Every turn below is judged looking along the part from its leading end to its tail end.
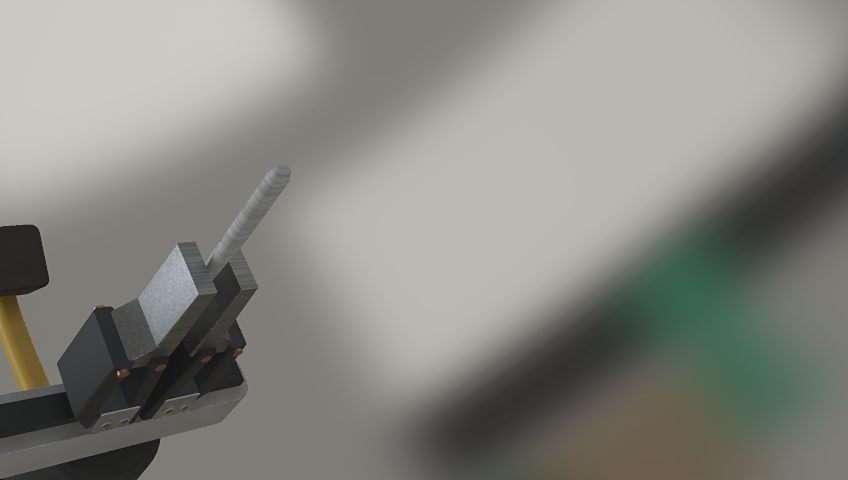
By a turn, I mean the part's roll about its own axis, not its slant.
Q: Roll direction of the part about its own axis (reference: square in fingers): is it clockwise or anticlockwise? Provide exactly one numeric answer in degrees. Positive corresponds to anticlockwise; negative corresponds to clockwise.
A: 12
